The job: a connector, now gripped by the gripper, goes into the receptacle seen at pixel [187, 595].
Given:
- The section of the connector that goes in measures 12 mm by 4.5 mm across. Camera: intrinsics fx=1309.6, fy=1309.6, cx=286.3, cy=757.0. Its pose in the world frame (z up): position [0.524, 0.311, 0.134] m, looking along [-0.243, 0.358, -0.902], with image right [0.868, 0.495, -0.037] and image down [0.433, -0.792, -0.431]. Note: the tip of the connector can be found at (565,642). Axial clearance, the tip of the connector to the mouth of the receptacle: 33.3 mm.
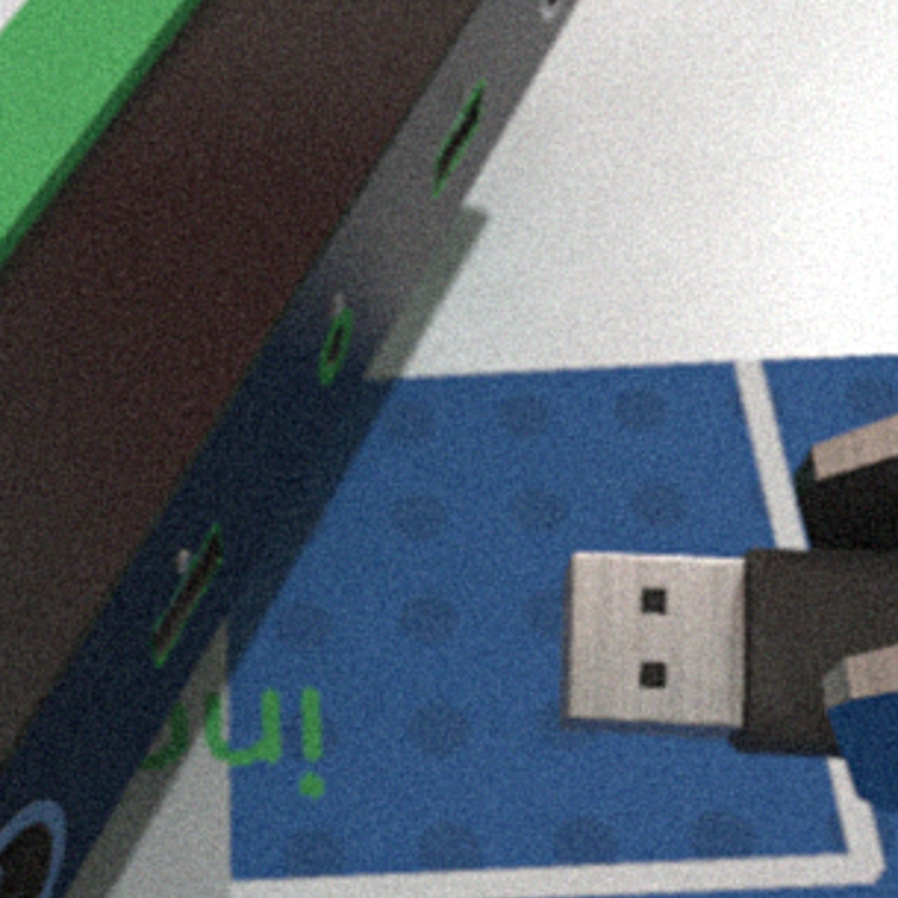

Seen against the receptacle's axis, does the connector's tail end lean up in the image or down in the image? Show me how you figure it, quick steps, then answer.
Tip at (565,642)
10 mm back along its center line: (708,649)
If it were straight, that would be at (701,693)
The difference has a component of 45.5 px up in the image
At about 14.5 px/mm, that's 45.5 / 14.5 = 3.1 mm
Its tail end leans asin(3.1 / 10) = 18° that way, so its tip points down in the image
Answer: Up
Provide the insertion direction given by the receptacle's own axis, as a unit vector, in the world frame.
[-1.00, -0.07, 0.00]
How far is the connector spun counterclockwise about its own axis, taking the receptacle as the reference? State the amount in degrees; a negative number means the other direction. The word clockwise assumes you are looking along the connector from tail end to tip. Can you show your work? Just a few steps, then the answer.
Across its tip, its midline runs from (562,725) to (567,561)
Matched to the receptacle, that would run from (566,717) to (564,571)
So it's rolled about 15° counterclockwise
Answer: +15
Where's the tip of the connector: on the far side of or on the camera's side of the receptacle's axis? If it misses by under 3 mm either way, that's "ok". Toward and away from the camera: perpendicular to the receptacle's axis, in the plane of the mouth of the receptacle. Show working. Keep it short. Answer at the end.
Tip at (565,642), receptacle at (187,595)
Gap along the axis ≈ 33.3 mm
Pushed straight in, it lands at (153,487)
Its miss has a component of 69.2 px towards the camera
Scale that way ≈ 4.26 px/mm
Offset = 69.2 / 4.26 = 16.2 mm
Answer: Camera's side
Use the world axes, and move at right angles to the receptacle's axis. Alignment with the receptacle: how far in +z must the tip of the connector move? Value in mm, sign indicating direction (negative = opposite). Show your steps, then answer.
Move down in the image ≈ 7.2 mm, along [0.06, -0.87, -0.49]
Move away from the camera ≈ 16.2 mm, along [-0.04, 0.49, -0.87]
z: 7.2 × -0.49 + 16.2 × -0.87 = -17.6 mm
Answer: -17.6
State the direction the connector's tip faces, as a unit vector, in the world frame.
[-0.90, -0.43, 0.00]
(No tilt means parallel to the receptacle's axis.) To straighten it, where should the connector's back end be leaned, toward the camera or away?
It should be leaned toward the camera.
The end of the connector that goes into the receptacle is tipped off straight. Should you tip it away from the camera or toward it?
away
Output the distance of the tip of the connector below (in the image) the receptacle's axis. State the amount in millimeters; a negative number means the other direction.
-7.2
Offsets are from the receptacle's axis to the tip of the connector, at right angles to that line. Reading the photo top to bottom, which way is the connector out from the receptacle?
Toward the top
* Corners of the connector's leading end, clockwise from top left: (572,551), (567,718), (558,731), (562,571)
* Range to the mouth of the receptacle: 11.8 cm
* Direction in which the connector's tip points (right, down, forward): [-1.00, -0.05, 0.07]
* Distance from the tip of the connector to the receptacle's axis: 17.8 mm
